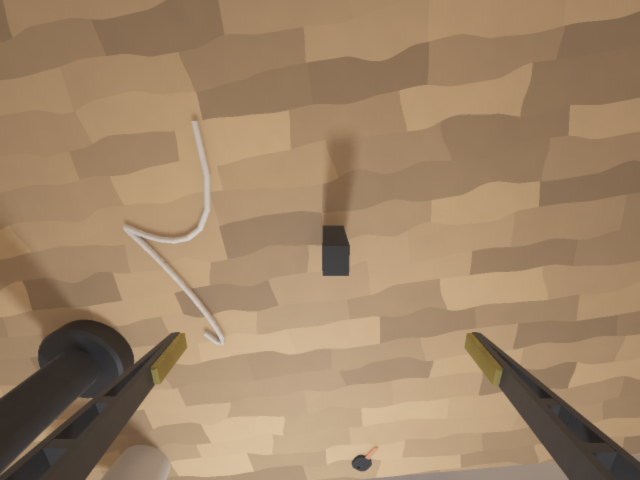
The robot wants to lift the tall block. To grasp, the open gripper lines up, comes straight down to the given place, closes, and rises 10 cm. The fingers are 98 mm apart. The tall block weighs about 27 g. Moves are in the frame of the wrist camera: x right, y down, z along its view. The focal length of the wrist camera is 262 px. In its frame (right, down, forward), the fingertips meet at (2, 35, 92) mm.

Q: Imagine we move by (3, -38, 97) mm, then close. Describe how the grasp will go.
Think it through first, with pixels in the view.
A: Open fingertips: (258, 235) and (394, 235)
Their height above the table: 62 mm
Way in: clear.
Between the pads: nothing. They close 4 mm to the side of it.
Answer: The fingers miss it, and close on air.

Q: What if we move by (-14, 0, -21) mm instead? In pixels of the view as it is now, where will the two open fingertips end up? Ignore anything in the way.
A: (99, 368) and (457, 369)

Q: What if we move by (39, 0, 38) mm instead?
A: (303, 310) and (501, 310)
